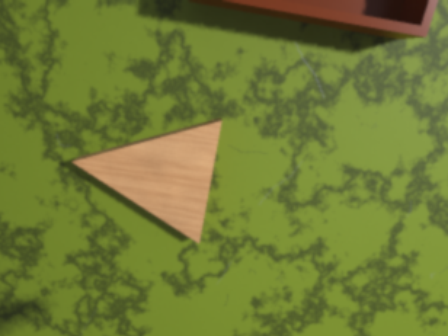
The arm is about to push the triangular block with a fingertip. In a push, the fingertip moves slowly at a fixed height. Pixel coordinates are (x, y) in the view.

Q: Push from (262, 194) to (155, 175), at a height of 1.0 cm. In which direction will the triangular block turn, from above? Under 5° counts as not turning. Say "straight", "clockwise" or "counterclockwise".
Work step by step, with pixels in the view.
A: In the view, it goes mostly left.
The center of mass is at (165, 175).
The push's line passes through the center of mass.
Pushing left, through the center of mass, slides it with almost no turn.
Answer: straight
